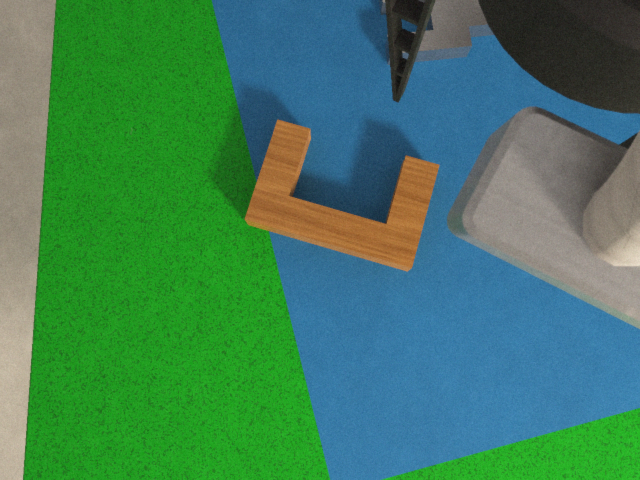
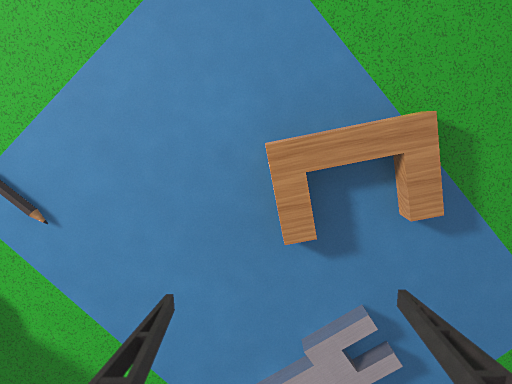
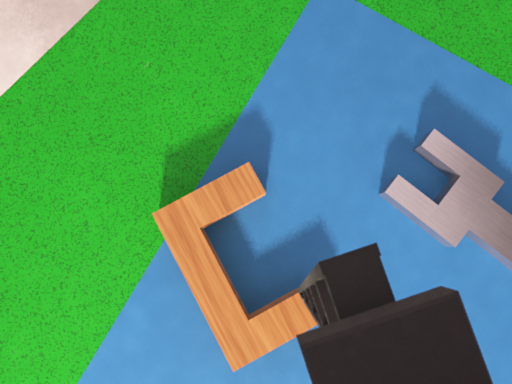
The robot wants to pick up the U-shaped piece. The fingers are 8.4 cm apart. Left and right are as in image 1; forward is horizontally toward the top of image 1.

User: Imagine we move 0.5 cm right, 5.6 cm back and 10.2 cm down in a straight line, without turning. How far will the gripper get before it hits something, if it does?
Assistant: About 10.9 cm
